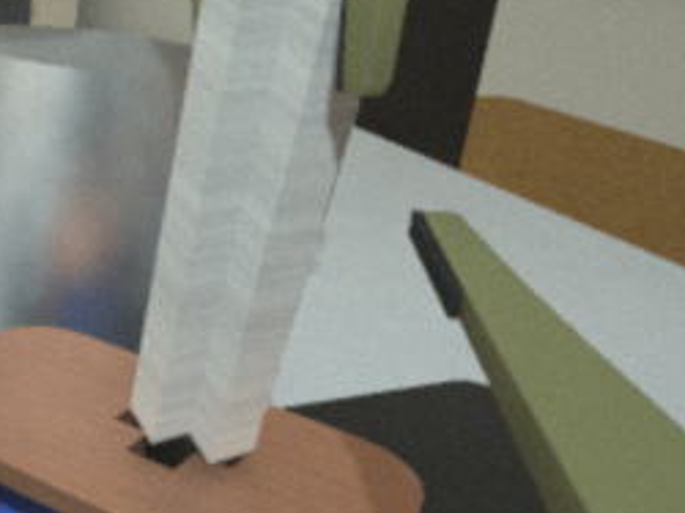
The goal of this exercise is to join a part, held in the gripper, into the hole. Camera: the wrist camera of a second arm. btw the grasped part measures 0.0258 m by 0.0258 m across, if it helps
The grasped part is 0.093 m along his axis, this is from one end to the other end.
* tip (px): (198, 413)
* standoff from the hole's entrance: 4.6 mm
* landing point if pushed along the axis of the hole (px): (195, 433)
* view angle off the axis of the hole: 60°
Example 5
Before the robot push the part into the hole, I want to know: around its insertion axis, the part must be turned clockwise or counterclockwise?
Counterclockwise
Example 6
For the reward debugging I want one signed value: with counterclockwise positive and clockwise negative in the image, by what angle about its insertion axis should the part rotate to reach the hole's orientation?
31°
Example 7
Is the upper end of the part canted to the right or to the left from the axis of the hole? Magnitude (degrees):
right, 3°
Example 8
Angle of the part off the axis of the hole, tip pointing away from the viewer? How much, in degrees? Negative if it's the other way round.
+17
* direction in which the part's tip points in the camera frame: [-0.14, 0.79, 0.59]
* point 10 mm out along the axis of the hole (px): (190, 387)
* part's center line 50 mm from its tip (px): (248, 205)
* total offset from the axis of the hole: 2.2 mm
